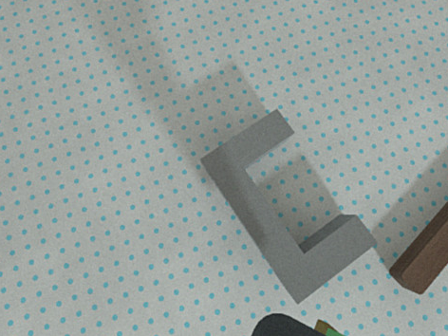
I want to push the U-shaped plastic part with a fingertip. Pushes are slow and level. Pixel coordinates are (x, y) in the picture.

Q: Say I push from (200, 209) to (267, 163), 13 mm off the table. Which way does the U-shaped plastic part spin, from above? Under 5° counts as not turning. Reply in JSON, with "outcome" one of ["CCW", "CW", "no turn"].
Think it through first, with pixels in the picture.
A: In the picture, it goes mostly right.
The center of mass is at (273, 206).
The push's line passes above the center of mass.
Pushing right, above the center of mass, turns it clockwise.
Answer: {"outcome": "CW"}
